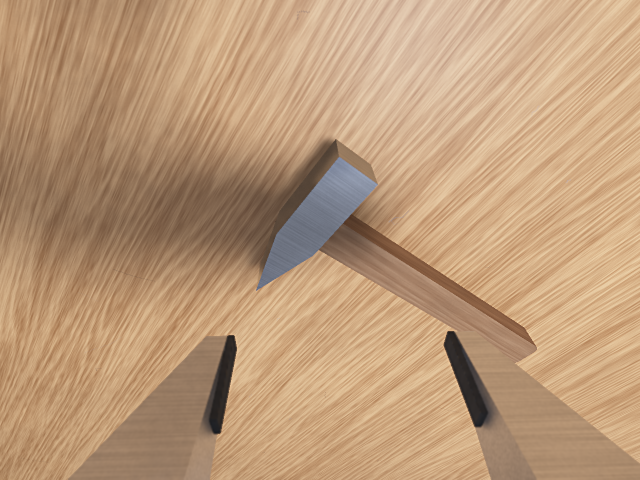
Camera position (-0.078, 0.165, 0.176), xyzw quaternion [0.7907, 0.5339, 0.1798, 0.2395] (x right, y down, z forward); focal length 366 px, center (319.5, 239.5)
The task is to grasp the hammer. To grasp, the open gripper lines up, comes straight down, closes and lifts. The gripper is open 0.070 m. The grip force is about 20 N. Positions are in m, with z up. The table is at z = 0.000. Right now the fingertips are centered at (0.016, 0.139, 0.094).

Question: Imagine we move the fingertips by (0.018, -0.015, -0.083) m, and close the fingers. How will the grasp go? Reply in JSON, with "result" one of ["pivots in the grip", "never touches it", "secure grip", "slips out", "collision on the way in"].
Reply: {"result": "collision on the way in"}

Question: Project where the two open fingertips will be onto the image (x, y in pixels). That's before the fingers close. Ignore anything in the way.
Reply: (252, 249) and (378, 247)

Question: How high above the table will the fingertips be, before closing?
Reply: 0.012 m

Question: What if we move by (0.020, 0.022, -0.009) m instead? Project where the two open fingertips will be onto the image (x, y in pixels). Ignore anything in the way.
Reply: (317, 337) and (503, 334)

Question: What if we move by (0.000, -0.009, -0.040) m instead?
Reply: (231, 272) and (394, 270)

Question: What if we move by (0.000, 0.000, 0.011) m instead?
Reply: (230, 368) and (455, 364)

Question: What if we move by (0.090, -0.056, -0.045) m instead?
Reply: (239, 397) and (356, 394)
